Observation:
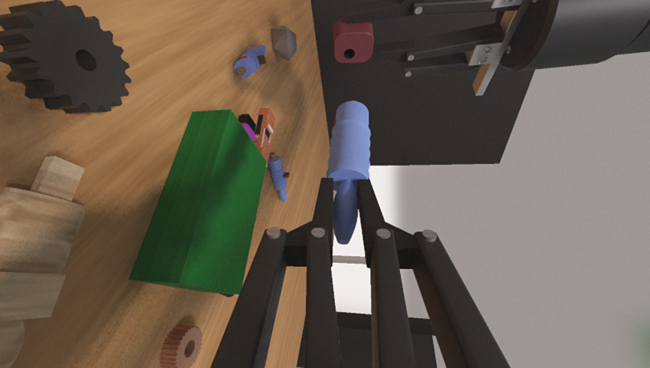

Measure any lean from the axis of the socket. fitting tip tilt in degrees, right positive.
5
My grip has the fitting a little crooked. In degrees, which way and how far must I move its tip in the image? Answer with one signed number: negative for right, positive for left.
5°
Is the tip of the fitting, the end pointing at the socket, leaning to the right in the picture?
Yes
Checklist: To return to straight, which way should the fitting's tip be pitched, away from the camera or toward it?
The tip should be pitched 10° toward the camera.
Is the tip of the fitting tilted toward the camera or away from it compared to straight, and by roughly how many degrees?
Away from the camera, 10°
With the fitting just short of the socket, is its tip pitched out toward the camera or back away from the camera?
Back away from the camera
